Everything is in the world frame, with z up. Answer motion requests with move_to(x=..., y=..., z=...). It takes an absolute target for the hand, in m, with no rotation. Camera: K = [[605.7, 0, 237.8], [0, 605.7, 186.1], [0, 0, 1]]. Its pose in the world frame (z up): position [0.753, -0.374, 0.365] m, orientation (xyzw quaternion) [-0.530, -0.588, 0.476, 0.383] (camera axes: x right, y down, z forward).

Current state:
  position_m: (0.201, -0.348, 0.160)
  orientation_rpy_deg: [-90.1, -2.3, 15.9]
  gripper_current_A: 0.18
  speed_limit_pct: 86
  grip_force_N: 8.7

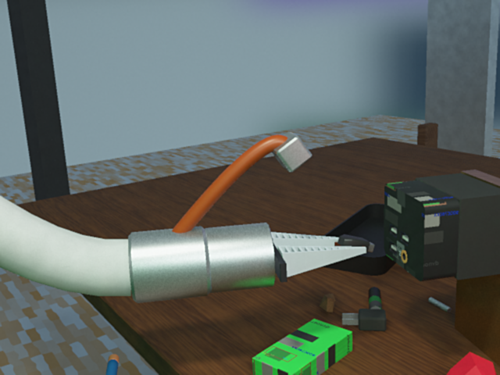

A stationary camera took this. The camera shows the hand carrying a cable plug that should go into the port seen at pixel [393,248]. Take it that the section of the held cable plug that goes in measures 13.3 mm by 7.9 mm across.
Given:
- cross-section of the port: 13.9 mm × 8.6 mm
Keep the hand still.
move_to(x=0.201, y=-0.348, z=0.160)
